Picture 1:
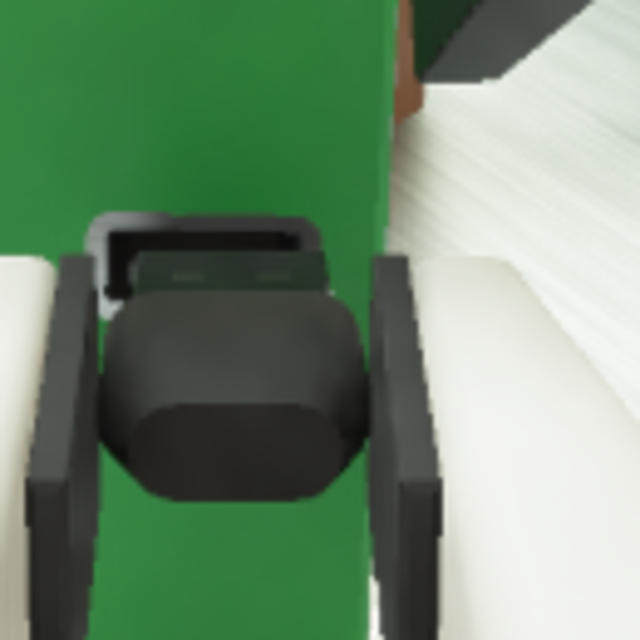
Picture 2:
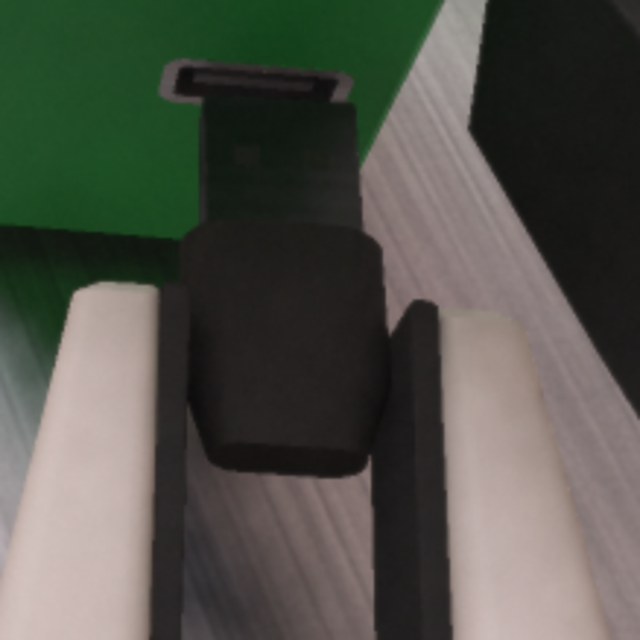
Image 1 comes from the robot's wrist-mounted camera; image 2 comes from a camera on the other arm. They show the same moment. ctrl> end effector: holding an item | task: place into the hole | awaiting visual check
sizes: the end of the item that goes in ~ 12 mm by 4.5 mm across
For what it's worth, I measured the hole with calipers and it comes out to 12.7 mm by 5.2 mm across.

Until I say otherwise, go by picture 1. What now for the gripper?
Swing the item's rear end 7.1 degrees further from the camera, pivoting on its leading end. Move the item 0.002 m to the left. Then slide it straight in.
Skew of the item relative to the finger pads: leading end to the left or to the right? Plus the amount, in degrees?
Left, 0.6 degrees
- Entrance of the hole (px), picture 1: (203, 268)
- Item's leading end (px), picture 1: (231, 284)
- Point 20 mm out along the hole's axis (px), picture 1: (199, 412)
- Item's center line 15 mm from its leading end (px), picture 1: (233, 362)
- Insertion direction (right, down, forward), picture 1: [0.00, -0.27, 0.96]
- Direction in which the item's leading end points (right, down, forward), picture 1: [-0.01, -0.15, 0.99]
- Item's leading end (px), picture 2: (275, 111)
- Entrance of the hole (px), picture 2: (254, 86)
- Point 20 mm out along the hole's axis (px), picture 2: (253, 324)
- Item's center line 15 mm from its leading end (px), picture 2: (281, 279)
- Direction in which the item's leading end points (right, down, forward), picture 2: [0.08, -0.80, 0.59]
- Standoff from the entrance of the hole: 0.002 m
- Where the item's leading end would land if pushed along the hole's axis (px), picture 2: (275, 89)
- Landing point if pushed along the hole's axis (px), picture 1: (231, 271)
